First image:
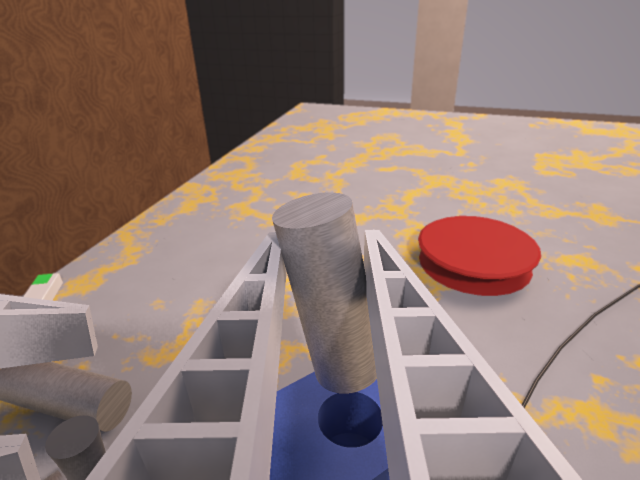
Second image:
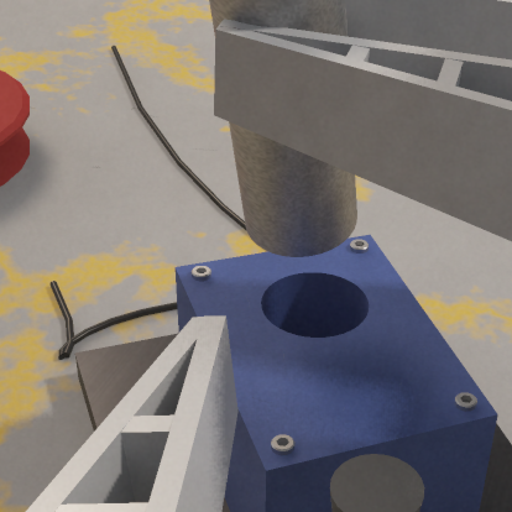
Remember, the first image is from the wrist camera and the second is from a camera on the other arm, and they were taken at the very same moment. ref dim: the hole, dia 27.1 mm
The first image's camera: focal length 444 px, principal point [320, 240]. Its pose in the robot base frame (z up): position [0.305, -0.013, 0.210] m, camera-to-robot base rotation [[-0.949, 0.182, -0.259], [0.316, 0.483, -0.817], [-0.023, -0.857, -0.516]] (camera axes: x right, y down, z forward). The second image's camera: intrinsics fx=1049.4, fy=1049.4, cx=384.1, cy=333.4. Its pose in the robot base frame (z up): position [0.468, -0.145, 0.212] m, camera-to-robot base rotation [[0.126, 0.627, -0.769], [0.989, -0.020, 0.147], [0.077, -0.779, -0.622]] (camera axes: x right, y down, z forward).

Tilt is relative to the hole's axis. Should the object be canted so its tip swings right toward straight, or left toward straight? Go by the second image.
Left

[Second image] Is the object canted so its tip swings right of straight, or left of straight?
Right

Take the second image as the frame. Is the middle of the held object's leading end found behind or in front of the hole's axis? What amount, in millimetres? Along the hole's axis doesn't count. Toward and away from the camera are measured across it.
0.1 mm behind

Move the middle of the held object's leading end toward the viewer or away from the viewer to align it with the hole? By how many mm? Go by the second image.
0.1 mm toward

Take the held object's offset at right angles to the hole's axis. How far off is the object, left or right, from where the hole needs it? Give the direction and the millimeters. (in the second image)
4.1 mm left

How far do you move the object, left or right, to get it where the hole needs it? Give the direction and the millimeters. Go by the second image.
4.1 mm right

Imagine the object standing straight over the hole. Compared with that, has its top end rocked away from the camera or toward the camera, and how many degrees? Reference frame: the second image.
Toward the camera, 9 degrees.
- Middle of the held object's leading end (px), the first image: [348, 367]
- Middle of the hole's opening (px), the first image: [350, 417]
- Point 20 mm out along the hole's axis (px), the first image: [350, 384]
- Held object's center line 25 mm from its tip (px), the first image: [336, 316]
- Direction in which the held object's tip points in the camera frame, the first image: [0.20, 0.87, 0.45]
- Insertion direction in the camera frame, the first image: [0.02, 0.86, 0.52]
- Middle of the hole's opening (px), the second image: [315, 303]
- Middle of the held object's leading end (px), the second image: [301, 218]
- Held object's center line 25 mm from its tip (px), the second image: [292, 132]
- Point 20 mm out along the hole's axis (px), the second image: [318, 237]
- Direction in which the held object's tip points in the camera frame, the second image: [0.02, 0.67, 0.74]
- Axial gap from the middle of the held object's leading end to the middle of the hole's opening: 24.9 mm
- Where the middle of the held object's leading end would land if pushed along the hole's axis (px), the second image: [298, 302]
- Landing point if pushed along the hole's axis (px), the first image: [347, 409]
